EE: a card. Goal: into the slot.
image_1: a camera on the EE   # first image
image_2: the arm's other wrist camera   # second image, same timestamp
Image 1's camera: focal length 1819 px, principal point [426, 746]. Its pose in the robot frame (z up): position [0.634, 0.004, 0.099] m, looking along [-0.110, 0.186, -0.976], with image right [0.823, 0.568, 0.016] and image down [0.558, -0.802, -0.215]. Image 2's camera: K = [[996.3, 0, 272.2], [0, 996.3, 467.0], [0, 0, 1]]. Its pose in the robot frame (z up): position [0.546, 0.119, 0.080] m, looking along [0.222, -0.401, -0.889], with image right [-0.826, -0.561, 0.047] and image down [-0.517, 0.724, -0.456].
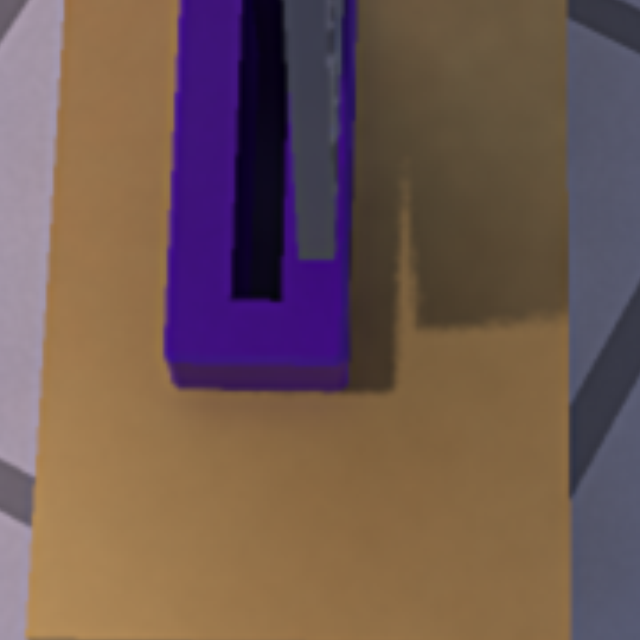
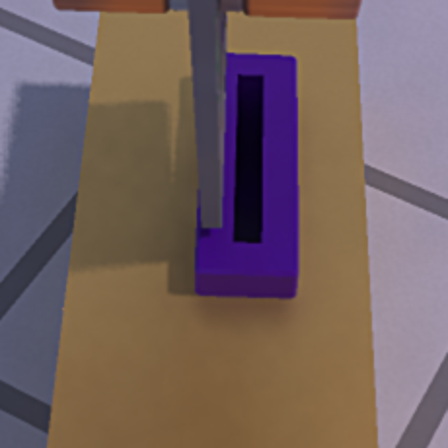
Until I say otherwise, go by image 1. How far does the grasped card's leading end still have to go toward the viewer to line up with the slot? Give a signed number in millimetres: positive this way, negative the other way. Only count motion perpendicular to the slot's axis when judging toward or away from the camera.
-0.6

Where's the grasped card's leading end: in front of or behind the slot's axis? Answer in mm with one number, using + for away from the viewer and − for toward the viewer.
-0.6

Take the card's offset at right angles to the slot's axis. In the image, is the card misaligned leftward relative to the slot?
No

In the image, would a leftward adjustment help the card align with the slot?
Yes

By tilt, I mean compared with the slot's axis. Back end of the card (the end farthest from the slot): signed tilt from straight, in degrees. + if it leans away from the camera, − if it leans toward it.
7°

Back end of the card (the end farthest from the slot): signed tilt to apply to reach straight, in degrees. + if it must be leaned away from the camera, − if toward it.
-7°
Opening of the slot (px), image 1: [262, 113]
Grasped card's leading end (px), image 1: [322, 92]
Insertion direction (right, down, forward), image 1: [-0.02, 0.22, 0.98]
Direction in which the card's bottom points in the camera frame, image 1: [-0.03, 0.34, 0.94]
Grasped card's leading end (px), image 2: [214, 134]
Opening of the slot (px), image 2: [249, 154]
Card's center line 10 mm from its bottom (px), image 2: [212, 68]
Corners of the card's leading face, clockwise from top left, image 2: [208, 46], [227, 46], [221, 229], [201, 228]
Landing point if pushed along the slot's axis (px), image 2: [214, 152]
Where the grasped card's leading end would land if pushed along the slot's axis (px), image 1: [324, 116]
